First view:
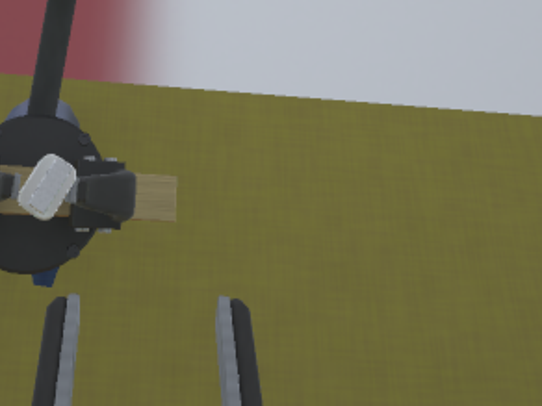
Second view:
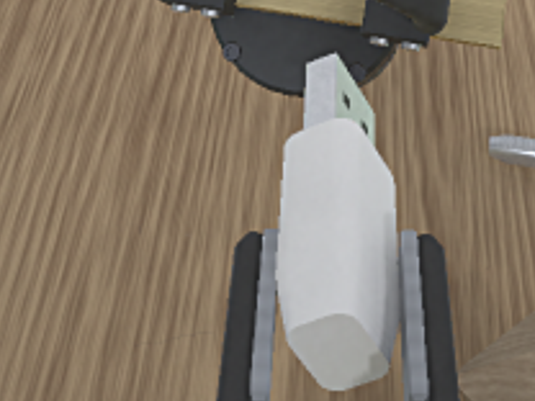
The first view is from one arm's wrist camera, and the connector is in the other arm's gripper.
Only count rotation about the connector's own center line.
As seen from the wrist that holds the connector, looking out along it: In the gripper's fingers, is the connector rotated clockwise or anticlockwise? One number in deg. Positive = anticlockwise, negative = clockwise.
28.3
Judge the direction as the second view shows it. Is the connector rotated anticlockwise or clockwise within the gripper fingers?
Anticlockwise
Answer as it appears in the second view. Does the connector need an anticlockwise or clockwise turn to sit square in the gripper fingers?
Clockwise
